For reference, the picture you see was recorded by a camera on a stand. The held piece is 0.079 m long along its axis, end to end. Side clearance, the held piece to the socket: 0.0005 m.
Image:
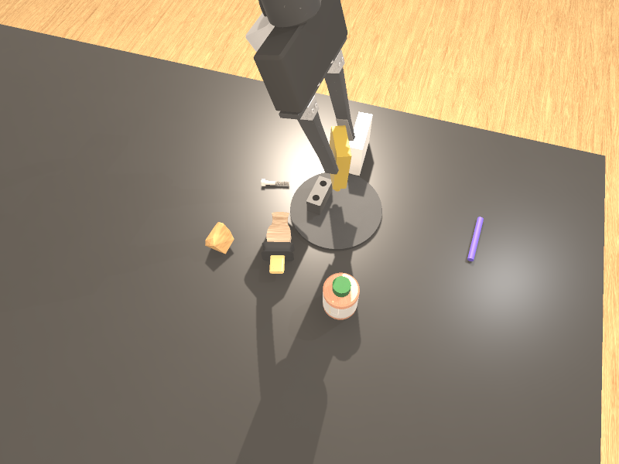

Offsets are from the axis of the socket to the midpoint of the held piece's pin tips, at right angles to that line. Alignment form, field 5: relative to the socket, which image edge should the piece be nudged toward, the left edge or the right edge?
Left edge
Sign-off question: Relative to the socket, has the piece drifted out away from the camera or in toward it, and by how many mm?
Out away from the camera, 6.1 mm
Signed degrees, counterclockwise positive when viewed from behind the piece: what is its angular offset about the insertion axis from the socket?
+30
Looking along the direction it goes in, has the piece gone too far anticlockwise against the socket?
Yes
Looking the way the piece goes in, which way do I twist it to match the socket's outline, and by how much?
Clockwise, 30°
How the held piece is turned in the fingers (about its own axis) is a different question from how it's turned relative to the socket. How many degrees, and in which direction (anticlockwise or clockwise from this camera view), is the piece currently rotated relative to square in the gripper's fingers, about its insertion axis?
30°, anticlockwise
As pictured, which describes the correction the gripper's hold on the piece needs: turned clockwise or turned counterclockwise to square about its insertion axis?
It needs to be turned clockwise.
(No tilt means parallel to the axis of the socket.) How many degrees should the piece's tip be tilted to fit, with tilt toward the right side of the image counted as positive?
3°
